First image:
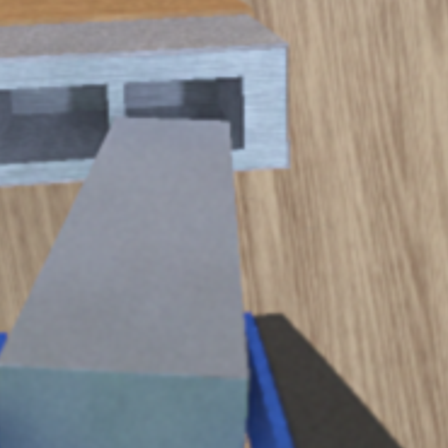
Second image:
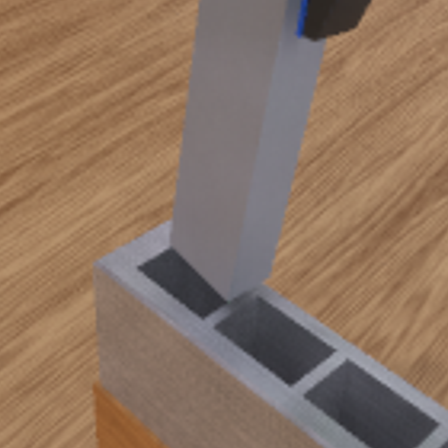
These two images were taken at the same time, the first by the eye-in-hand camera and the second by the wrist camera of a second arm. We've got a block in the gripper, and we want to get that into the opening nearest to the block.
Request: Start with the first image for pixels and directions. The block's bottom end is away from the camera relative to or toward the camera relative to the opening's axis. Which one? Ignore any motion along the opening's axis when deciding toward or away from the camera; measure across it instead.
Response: away
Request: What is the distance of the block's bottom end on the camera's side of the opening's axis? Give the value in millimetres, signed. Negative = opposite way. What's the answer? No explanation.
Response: -4.8
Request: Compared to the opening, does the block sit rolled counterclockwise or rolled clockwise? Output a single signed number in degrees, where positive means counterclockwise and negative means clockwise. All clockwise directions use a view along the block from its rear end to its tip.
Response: -4
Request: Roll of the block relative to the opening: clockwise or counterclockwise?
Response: clockwise
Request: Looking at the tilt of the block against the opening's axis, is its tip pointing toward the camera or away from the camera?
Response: away
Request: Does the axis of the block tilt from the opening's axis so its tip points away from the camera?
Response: yes
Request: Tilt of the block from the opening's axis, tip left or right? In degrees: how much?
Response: right, 8 degrees
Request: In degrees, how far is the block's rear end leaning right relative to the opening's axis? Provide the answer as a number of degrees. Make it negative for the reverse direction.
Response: -8
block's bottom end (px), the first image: (171, 151)
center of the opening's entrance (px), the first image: (185, 116)
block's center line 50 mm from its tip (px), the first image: (150, 266)
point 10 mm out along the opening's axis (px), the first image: (190, 130)
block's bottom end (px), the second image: (218, 261)
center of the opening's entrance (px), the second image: (191, 278)
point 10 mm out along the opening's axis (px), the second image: (191, 247)
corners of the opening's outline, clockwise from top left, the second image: (135, 267), (181, 241), (249, 288), (202, 319)
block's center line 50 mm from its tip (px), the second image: (247, 99)
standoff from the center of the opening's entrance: 4.3 mm
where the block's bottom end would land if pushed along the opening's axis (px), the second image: (218, 274)
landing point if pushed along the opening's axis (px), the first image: (169, 145)
